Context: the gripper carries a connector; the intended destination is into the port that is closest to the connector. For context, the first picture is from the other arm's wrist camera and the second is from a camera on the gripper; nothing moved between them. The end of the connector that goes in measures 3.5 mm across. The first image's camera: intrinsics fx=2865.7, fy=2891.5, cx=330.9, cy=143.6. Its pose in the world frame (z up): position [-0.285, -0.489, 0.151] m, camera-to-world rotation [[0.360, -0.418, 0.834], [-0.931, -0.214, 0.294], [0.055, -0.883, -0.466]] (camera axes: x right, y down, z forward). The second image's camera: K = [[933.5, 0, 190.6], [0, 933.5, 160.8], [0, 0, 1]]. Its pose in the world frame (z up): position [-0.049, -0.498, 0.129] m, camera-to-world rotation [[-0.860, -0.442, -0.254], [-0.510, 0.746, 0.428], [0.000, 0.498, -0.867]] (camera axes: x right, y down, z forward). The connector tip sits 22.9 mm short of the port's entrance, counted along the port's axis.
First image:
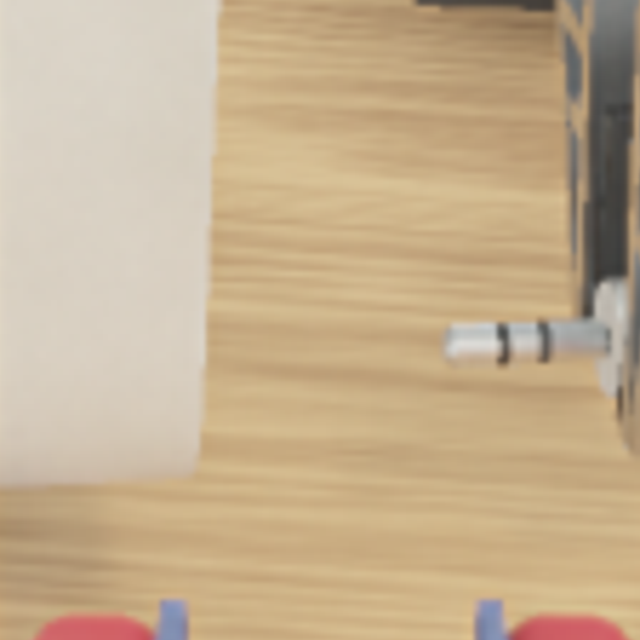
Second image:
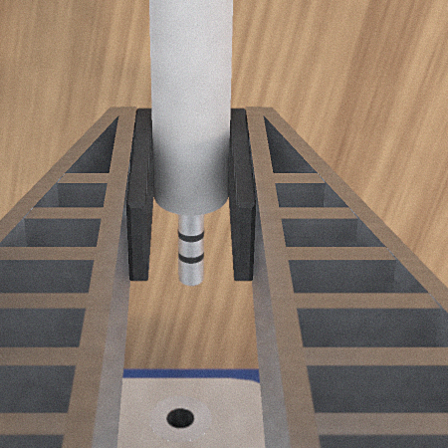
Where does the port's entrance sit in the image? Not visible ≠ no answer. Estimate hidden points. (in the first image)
(170, 314)

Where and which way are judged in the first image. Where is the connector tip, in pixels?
(445, 347)

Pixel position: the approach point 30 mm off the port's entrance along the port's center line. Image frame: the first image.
(526, 300)

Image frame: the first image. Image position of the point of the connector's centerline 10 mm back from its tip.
(561, 341)

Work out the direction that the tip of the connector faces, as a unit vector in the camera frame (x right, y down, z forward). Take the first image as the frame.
[-0.98, 0.03, -0.17]

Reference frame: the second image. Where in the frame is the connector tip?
(191, 280)

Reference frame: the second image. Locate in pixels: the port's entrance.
(180, 418)

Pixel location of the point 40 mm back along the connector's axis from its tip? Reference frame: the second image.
(191, 6)

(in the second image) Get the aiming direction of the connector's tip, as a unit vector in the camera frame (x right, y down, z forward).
[0.00, 0.86, 0.50]

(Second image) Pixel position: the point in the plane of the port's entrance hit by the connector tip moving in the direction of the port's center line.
(191, 402)

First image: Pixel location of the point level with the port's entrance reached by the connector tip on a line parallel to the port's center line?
(172, 358)

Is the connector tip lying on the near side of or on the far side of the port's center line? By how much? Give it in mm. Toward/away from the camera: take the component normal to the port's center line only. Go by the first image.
0 mm

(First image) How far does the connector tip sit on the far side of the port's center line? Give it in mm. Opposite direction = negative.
0
